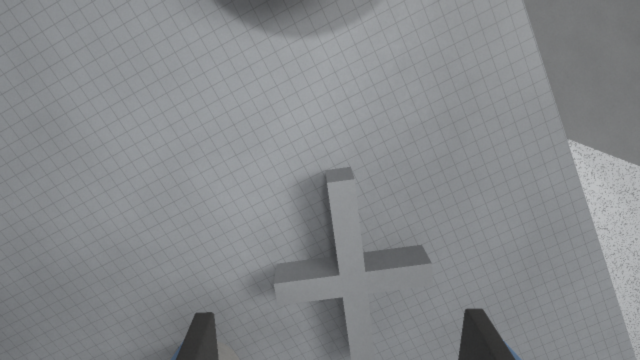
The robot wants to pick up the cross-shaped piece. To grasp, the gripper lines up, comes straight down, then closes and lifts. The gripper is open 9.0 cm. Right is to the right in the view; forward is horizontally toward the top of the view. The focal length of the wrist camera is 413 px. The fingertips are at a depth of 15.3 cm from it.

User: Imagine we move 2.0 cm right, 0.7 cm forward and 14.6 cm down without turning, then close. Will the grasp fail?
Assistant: No.
